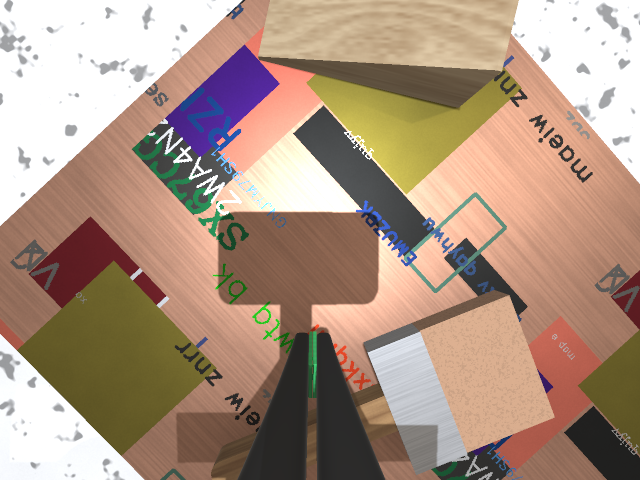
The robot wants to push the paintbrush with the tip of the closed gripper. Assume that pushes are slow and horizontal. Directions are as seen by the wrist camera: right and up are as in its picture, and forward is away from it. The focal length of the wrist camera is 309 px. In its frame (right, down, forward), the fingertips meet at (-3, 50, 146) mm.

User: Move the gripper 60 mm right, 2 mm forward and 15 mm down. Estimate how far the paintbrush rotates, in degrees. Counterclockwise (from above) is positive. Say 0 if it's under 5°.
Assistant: -22

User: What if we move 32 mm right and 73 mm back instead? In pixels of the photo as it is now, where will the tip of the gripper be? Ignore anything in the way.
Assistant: (439, 452)
